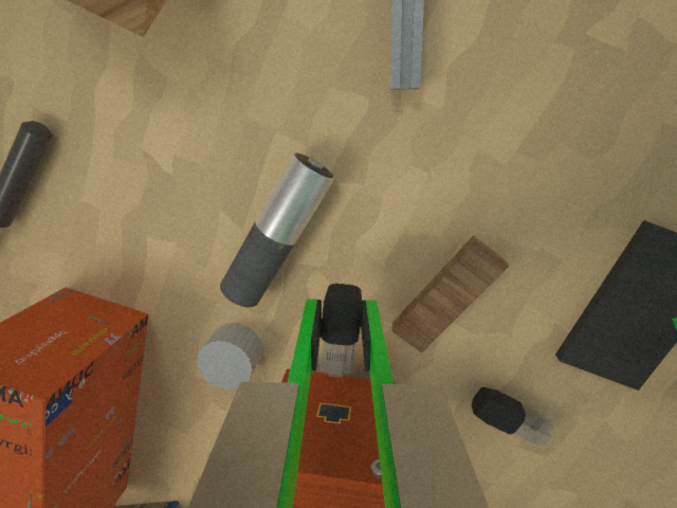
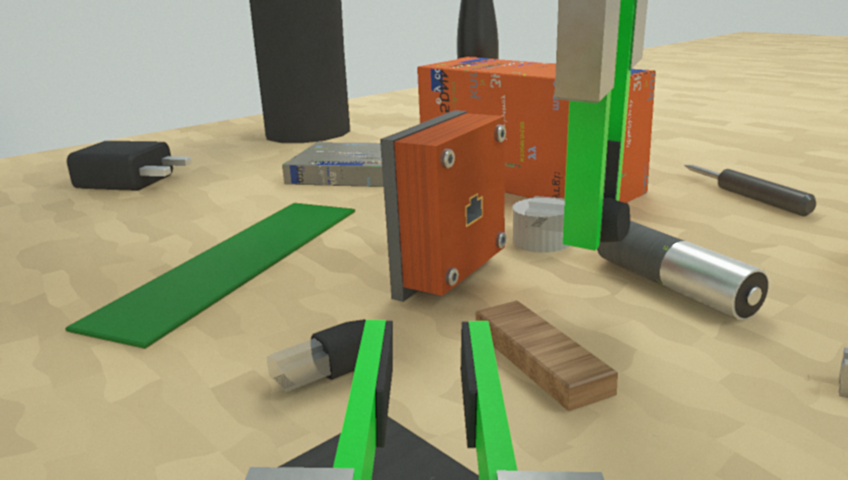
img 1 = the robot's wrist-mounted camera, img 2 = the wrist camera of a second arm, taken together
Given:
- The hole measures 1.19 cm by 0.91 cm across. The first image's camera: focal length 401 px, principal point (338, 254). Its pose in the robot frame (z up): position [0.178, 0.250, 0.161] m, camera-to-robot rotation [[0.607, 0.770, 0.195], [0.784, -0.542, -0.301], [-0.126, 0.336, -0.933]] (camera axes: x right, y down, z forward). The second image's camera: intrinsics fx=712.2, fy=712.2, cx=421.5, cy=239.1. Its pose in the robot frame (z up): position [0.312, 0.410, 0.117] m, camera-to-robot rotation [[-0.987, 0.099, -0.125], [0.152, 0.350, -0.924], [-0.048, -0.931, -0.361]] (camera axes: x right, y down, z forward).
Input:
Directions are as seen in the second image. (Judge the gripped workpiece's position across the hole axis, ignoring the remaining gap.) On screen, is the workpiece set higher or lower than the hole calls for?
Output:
higher
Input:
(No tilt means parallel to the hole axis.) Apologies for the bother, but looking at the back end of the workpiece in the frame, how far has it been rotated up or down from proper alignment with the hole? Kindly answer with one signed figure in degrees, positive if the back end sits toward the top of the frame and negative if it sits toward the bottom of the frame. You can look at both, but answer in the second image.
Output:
+2°
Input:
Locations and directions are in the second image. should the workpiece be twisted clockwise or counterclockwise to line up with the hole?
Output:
clockwise
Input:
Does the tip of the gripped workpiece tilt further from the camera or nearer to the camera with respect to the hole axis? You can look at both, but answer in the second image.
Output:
further
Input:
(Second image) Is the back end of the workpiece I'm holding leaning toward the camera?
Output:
Yes.
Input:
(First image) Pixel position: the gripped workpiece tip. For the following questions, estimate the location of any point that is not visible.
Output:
(335, 367)
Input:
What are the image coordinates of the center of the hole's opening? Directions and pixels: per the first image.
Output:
(334, 411)
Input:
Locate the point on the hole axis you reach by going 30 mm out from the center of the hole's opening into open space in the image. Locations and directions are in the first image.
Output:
(338, 348)
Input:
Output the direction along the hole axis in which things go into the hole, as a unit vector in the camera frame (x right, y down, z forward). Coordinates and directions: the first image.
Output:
[-0.05, 0.94, 0.34]
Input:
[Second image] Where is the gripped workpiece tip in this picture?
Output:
(532, 212)
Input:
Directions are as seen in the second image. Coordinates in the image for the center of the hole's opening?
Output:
(474, 211)
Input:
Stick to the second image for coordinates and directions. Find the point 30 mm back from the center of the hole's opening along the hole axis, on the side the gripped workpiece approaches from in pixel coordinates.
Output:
(549, 222)
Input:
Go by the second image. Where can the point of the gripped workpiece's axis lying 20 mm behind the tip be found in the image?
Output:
(586, 218)
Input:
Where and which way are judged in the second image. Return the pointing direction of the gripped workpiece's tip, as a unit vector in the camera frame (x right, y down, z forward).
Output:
[-0.81, -0.11, 0.57]
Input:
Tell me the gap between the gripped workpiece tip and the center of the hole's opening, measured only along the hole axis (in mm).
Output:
23.5
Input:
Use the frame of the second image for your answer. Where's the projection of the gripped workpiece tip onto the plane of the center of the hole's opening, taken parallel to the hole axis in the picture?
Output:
(474, 204)
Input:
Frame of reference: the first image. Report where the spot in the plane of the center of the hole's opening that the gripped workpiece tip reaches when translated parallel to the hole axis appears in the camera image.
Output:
(332, 416)
